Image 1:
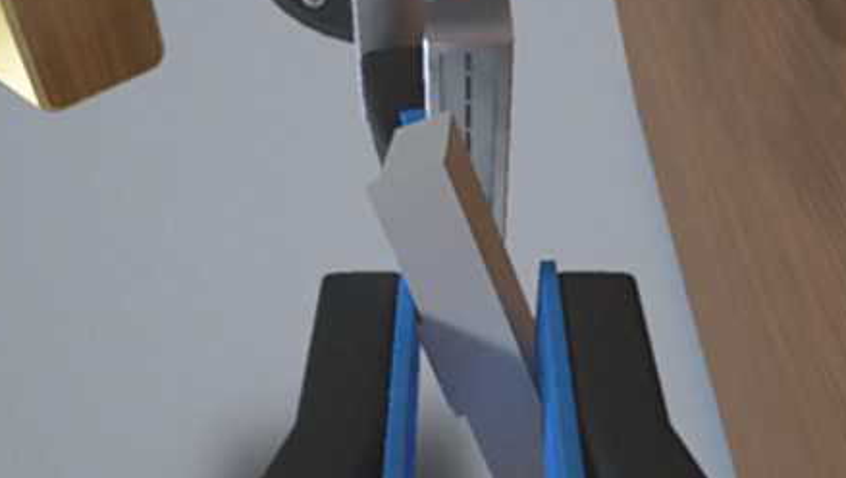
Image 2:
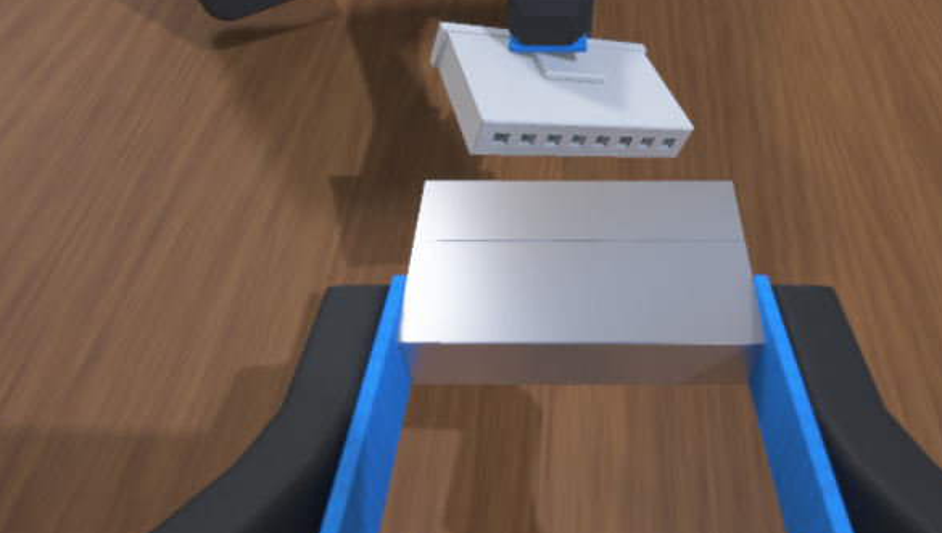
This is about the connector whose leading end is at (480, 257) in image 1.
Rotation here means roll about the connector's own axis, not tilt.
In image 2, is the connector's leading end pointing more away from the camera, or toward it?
Toward
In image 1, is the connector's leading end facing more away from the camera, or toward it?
Away
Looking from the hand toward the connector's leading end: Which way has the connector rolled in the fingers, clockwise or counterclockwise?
Counterclockwise
